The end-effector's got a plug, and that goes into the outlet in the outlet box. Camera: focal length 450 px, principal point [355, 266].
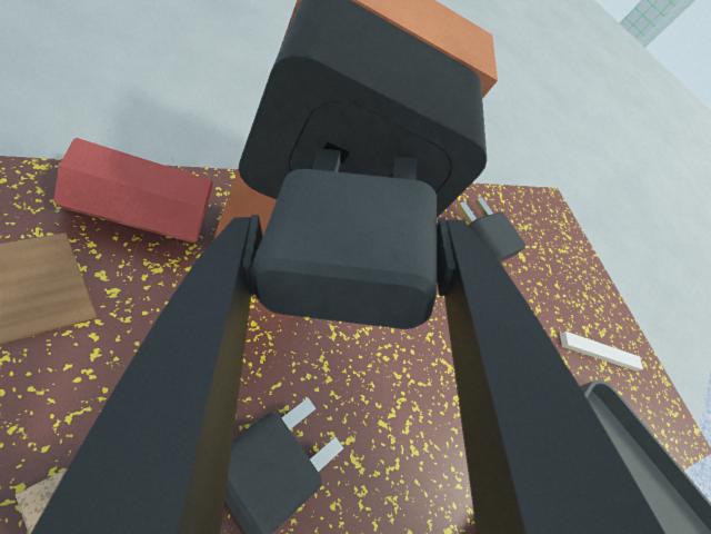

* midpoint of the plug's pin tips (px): [367, 158]
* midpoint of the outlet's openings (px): [368, 169]
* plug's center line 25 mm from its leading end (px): [356, 215]
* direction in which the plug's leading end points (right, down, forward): [0.12, -0.73, 0.67]
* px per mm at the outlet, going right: 3.3
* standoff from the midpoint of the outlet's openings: 2.8 mm
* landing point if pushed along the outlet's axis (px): [368, 152]
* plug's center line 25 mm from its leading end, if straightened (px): [357, 223]

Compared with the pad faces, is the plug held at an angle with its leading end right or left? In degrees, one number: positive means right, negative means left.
8

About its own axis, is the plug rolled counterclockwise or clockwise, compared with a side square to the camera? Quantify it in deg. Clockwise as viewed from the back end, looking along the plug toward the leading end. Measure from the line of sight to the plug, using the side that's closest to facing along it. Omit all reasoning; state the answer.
6 degrees counterclockwise

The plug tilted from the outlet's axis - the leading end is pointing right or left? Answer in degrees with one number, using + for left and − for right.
-1

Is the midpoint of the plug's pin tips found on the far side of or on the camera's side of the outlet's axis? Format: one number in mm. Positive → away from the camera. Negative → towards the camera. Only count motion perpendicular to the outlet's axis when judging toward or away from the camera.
-6.4

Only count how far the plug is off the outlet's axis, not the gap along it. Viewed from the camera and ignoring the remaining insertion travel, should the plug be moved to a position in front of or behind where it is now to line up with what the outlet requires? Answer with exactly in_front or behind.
behind

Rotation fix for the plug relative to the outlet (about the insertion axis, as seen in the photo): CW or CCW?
CW

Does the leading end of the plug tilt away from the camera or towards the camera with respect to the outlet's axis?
away

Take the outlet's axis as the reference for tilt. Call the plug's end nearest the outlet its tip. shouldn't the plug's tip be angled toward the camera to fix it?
yes
